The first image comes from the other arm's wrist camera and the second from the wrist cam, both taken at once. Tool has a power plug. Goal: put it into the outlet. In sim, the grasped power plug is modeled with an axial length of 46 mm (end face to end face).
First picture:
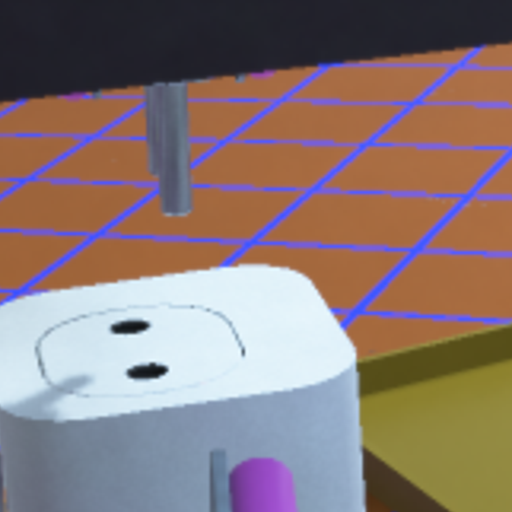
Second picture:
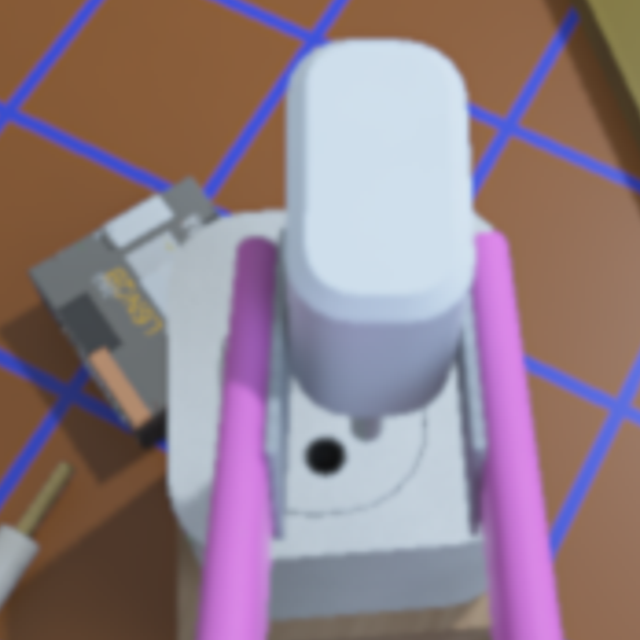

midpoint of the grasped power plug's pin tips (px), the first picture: (170, 192)
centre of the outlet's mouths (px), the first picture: (138, 348)
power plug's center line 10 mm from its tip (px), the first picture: (166, 121)
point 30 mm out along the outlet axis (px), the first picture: (116, 145)
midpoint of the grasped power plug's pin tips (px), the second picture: (365, 357)
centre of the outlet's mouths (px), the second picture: (321, 394)
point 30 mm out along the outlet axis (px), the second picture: (311, 303)
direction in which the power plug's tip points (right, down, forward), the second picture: [-0.07, 0.42, 0.90]
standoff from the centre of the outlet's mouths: 0.0238 m
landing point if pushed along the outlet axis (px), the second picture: (367, 424)
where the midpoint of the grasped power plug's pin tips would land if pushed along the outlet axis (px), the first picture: (186, 354)
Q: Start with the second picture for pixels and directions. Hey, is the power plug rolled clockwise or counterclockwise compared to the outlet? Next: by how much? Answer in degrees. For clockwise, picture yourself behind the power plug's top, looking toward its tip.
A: 3° clockwise
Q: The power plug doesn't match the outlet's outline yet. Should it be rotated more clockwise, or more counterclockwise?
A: It should be rotated more counterclockwise.
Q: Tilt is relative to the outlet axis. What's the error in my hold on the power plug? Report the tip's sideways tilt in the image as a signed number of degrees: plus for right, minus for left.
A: -2°
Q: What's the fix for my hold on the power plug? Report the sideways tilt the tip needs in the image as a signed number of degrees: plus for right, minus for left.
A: 2°
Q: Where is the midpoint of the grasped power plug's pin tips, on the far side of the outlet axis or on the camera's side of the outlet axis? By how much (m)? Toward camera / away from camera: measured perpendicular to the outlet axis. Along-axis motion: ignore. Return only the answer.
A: 0.0052 m to the camera's side
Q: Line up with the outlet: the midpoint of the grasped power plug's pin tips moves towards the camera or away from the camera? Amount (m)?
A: 0.0052 m away
